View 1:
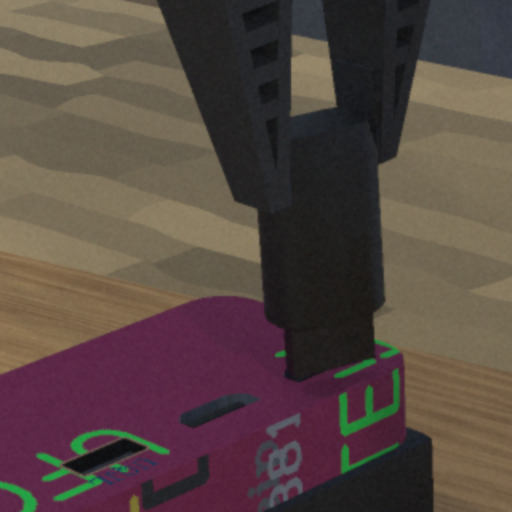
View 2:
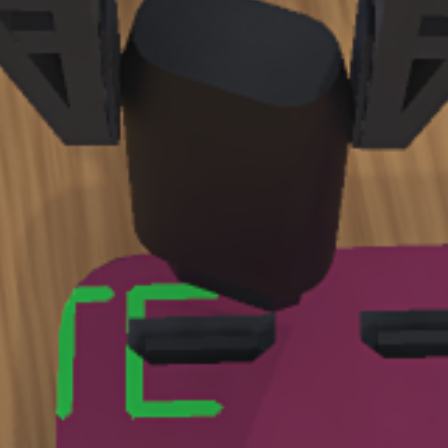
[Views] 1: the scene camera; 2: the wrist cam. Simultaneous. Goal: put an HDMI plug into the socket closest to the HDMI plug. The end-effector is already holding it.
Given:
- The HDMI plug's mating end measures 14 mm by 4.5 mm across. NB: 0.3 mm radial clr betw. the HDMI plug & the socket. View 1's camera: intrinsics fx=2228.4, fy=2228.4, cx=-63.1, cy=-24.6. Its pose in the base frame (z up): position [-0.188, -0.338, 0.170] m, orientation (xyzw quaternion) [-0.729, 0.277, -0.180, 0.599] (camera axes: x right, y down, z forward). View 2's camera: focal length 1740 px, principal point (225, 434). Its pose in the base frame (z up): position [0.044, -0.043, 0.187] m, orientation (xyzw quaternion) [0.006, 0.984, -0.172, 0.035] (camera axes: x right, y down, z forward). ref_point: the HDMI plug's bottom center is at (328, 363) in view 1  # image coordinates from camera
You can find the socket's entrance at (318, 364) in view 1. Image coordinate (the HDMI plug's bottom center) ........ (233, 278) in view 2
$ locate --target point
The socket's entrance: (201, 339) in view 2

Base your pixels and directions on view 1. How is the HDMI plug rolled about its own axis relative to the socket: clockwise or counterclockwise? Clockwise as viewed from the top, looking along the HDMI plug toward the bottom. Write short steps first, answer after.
Across its bottom, its midline runs from (287, 373) to (368, 352)
Matched to the socket, that would run from (297, 379) to (358, 347)
So it's rolled about 20° clockwise
=> Clockwise

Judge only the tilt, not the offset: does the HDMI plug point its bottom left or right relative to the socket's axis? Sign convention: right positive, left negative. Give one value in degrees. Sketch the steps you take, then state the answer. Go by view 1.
Bottom at (328, 363)
30 mm back along its center line: (317, 184)
If it were straight, that would be at (322, 179)
The difference has a component of 5.1 px left
At about 6.67 px/mm, that's 5.1 / 6.67 = 0.8 mm
Its top leans asin(0.8 / 30) = 2° that way, so its bottom points right
=> 2

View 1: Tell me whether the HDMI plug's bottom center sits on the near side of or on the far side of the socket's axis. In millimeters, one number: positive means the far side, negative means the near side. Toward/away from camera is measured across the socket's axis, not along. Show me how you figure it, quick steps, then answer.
View 1: bottom at (328, 363), socket at (318, 364)
View 2: bottom at (233, 278), socket at (201, 339)
Let g be the gap along the axis, d the offset away from view 1's camera, and s the offset to the right in view 1
s ≈ 1.6 mm
In view 1 it looks 0.2 mm out along the axis: 0.92 g + 0.39 d = 0.2
In view 2 it looks 4.3 mm across the axis (right is positive): -0.85 d - 0.52 s = 4.3
Solving: g = 2.8 mm, d = -6.0 mm
=> -6.0

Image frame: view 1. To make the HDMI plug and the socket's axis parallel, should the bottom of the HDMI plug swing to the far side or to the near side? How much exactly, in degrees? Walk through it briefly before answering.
Bottom at (328, 363)
30 mm back along its center line: (317, 184)
If it were straight, that would be at (322, 179)
The difference has a component of 4.7 px to the near side
At about 2.07 px/mm, that's 4.7 / 2.07 = 2.3 mm
Its top leans asin(2.3 / 30) = 4° that way, so its bottom points to the far side
=> Near side, 4 degrees
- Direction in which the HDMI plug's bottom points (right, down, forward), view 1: [0.11, 0.95, 0.28]
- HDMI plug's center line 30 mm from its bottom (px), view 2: (235, 113)
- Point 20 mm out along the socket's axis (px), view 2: (182, 250)
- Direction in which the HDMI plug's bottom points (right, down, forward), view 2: [0.00, 0.37, 0.93]
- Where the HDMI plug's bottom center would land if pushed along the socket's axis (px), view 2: (235, 290)
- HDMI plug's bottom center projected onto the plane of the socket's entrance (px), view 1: (329, 379)

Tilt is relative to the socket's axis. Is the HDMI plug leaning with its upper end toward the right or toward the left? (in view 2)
Its upper end is leaning toward the right.
